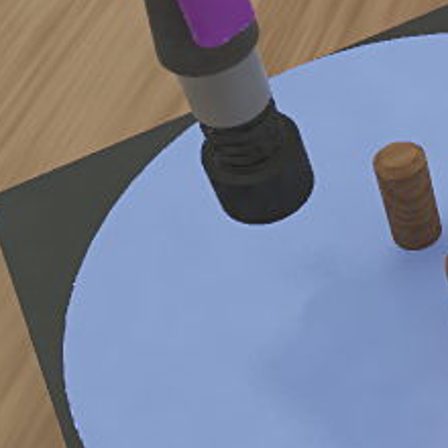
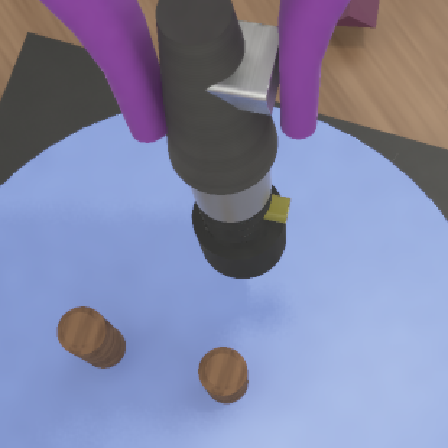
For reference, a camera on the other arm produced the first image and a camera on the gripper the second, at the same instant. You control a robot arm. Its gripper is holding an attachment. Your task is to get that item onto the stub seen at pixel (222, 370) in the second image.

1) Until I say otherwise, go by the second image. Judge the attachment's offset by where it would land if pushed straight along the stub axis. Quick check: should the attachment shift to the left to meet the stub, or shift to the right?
It should shift to the left.
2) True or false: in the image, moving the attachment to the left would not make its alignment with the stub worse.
True
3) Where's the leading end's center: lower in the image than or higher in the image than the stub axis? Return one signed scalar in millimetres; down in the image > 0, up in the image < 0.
-31.7
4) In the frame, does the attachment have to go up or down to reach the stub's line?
It has to go down in the frame.
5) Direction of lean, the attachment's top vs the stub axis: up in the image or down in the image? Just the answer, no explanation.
Up
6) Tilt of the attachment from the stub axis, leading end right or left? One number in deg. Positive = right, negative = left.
+4
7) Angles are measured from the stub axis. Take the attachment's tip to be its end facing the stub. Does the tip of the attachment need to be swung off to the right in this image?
No.
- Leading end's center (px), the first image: [267, 187]
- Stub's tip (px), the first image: [397, 154]
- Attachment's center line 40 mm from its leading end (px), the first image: [215, 58]
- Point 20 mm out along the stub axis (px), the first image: [382, 91]
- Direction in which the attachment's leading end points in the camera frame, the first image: [0.08, 0.62, 0.78]
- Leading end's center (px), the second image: [243, 238]
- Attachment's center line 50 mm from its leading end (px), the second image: [219, 128]
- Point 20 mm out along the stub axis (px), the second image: [218, 358]
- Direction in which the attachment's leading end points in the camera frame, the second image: [0.04, 0.21, 0.98]
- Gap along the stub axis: 10.7 mm
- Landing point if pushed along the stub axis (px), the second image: [244, 252]
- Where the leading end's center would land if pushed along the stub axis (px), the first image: [279, 219]
